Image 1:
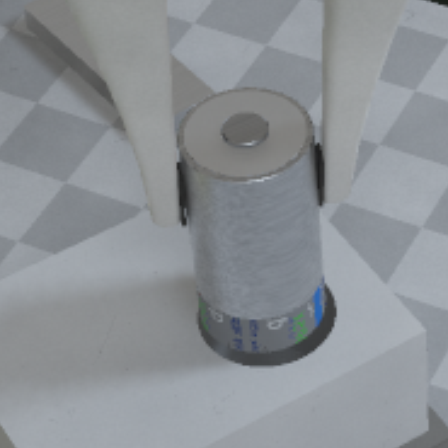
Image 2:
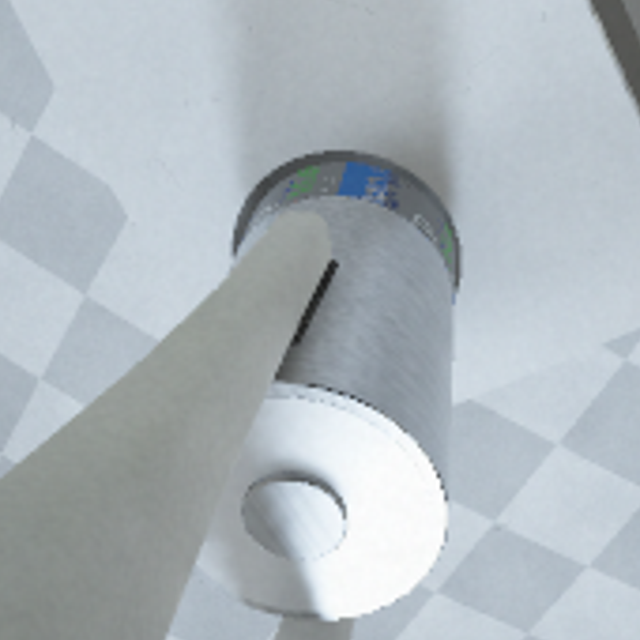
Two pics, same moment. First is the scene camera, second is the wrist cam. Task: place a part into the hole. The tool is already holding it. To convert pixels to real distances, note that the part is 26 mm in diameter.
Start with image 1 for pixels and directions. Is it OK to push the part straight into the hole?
Yes. It's lined up and straight, so push it straight in.
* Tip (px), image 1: [262, 305]
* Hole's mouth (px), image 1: [267, 313]
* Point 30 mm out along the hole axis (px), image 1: [257, 213]
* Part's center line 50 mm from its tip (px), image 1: [245, 132]
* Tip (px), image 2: [349, 260]
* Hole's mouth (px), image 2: [345, 259]
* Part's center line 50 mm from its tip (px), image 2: [295, 512]
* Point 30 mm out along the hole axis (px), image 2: [316, 386]
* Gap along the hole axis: 1.8 mm
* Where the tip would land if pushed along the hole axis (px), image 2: [351, 254]
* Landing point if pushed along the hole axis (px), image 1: [263, 311]
